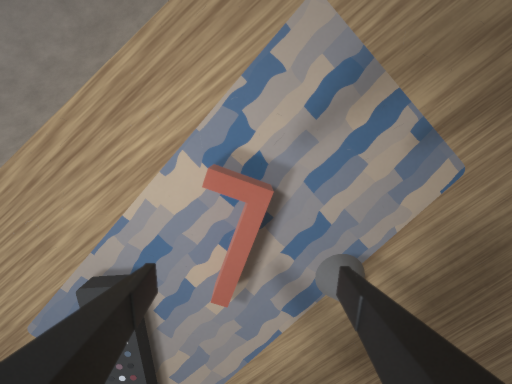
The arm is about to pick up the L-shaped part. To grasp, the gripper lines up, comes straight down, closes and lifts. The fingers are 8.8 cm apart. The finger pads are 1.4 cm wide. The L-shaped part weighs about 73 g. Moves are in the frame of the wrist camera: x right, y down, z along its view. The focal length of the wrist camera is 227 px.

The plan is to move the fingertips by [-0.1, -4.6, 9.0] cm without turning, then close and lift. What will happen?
It's held firmly, and lifts cleanly.

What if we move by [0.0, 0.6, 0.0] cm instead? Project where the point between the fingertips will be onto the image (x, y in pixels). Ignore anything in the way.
[248, 291]

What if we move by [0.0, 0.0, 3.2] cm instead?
[250, 259]

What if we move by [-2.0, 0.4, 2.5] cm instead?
[216, 269]

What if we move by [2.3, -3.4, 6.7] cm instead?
[280, 203]
